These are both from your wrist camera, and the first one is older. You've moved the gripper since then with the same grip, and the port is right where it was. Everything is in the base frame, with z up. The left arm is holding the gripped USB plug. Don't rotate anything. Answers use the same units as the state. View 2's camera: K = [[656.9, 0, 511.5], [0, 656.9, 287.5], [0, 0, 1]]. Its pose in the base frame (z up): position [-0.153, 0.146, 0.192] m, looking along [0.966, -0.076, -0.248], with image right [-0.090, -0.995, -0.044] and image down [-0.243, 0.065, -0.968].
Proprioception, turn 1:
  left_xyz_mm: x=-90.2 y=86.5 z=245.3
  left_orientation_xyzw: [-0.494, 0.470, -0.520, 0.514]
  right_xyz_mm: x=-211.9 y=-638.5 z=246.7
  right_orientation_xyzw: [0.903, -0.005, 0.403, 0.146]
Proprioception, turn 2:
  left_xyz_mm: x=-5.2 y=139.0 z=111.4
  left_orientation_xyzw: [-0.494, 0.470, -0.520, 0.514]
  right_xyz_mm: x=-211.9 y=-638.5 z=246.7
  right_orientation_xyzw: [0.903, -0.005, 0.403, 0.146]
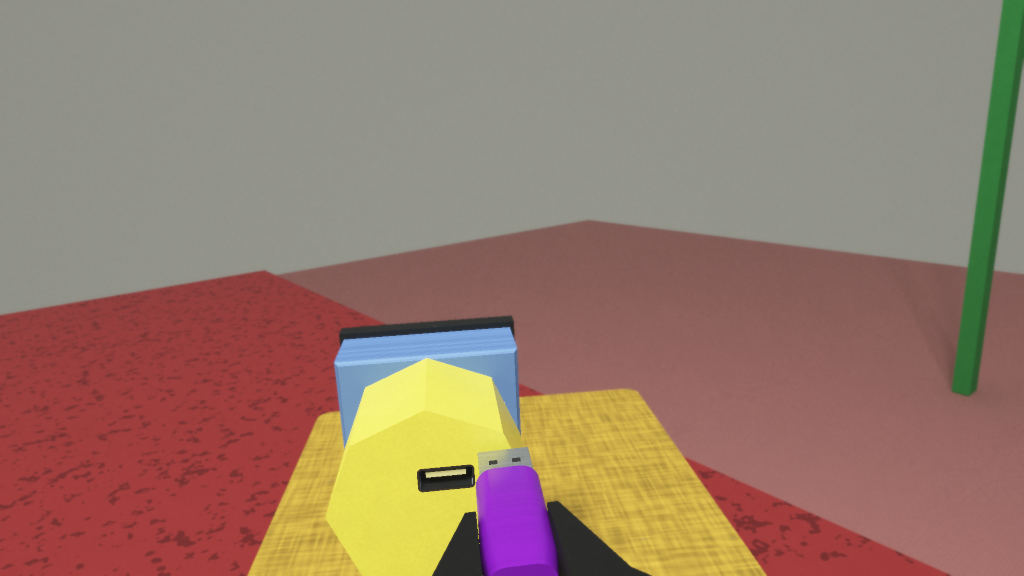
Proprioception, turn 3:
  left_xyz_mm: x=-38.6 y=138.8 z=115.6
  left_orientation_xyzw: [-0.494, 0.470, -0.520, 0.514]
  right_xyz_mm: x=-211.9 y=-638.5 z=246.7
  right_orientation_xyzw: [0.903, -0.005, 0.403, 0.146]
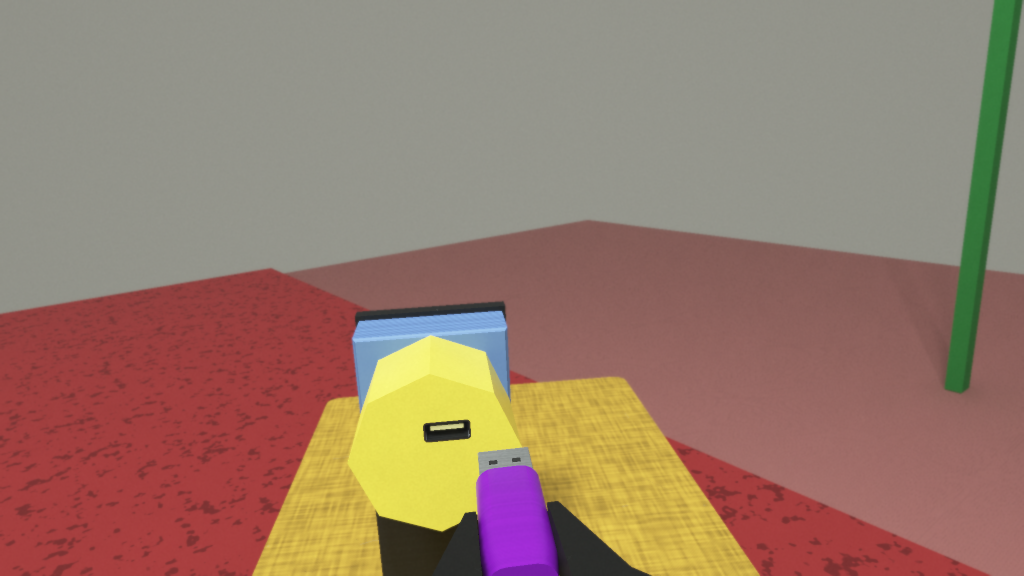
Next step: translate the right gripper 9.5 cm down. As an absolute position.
x=-211.9 y=-638.5 z=151.7
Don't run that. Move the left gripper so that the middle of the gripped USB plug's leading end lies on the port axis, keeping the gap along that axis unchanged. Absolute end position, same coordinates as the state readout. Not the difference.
x=-38.9 y=152.2 z=106.3
